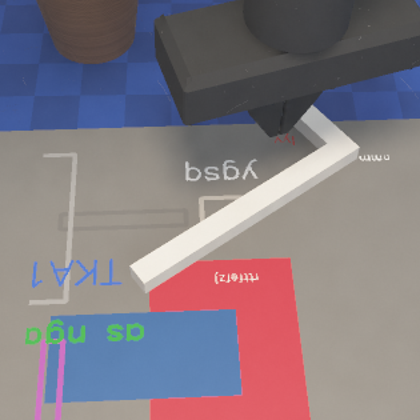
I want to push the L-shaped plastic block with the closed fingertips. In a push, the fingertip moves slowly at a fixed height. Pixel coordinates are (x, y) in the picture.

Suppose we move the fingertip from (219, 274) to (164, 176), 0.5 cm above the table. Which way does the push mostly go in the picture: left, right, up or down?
up

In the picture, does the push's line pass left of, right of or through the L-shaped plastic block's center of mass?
Left of it

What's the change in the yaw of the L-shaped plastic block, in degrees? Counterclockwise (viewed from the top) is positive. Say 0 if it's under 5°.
-36
